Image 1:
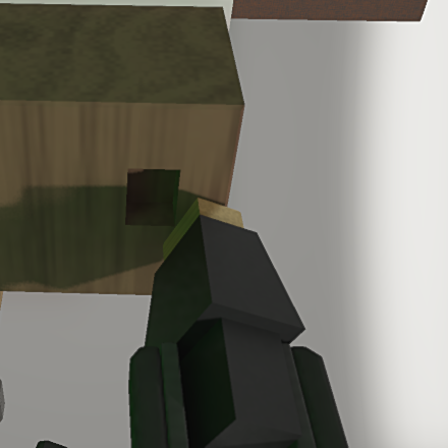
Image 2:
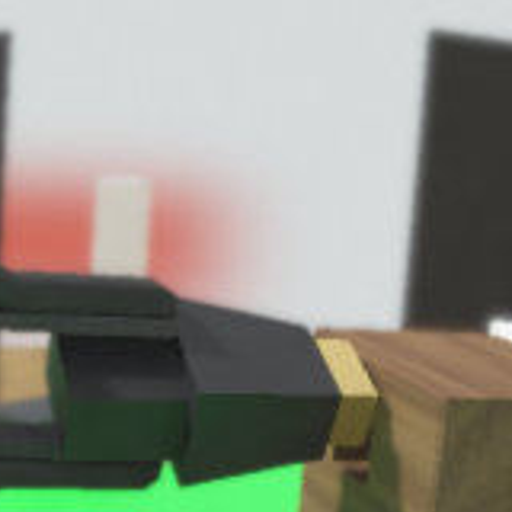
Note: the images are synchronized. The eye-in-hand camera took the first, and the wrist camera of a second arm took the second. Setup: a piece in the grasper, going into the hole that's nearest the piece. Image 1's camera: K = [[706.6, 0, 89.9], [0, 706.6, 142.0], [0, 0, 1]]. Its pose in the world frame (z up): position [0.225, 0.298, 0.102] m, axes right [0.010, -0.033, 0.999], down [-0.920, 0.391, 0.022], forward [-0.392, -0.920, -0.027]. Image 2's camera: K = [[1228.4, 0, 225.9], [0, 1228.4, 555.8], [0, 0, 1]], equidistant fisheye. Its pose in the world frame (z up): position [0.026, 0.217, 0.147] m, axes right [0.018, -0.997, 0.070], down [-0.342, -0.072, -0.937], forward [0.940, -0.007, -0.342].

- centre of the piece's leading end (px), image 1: [200, 226]
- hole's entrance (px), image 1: [151, 198]
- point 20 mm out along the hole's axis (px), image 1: [156, 304]
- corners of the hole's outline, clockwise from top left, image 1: [127, 168], [180, 169], [174, 226], [125, 225]
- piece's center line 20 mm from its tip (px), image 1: [215, 338]
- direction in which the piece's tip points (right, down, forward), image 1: [0.02, -0.65, 0.76]
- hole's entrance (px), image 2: [351, 444]
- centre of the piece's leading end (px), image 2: [356, 392]
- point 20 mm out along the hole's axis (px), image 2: [196, 444]
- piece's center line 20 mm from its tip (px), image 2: [195, 388]
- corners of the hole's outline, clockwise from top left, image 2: [337, 402], [372, 426], [366, 488], [332, 461]
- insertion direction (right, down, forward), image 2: [0.96, -0.03, 0.27]
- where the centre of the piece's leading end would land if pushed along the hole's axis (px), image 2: [370, 392]
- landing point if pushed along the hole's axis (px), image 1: [199, 218]
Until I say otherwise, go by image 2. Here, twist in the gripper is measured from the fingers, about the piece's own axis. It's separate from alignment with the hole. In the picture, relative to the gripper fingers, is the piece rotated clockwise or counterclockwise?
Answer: It's rotated clockwise.
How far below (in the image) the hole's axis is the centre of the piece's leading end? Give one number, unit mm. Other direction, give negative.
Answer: -6.4
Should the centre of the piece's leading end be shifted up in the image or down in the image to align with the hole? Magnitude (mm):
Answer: 6.4 mm down
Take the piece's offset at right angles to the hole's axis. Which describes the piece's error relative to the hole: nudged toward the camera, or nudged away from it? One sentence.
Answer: It's nudged toward the camera.
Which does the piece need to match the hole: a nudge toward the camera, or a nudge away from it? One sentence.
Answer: It needs a nudge away from the camera.
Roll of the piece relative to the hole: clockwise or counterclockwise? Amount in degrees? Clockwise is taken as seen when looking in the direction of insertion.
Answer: 23° clockwise
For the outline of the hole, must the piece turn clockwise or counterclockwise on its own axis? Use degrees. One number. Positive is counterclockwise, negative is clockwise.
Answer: 23
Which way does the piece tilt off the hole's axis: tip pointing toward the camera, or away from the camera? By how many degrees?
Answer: 1° away
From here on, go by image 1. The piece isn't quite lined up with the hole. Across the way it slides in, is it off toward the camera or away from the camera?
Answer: away
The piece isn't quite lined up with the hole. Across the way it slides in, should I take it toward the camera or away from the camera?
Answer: toward
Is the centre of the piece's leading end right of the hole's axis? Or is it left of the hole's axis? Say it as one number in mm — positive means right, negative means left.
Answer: 7.0
